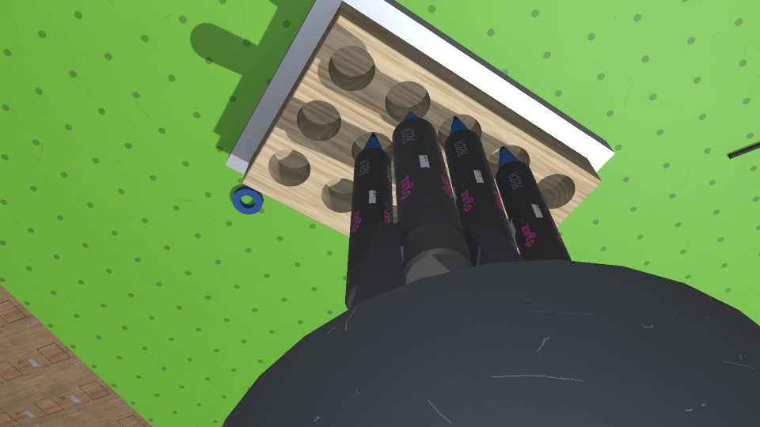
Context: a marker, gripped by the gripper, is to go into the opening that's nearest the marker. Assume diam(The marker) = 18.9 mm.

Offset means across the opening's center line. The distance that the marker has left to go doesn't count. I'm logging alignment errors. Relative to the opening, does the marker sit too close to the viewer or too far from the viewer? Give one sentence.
It sits too close to the viewer.
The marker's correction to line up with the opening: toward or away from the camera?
Away
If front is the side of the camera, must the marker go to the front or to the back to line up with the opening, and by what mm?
To the back, 4 mm.
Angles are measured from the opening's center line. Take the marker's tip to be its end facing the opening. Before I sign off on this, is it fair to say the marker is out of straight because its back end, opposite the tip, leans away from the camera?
No
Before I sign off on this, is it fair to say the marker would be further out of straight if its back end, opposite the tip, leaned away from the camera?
No
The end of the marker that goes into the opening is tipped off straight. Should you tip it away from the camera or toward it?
toward
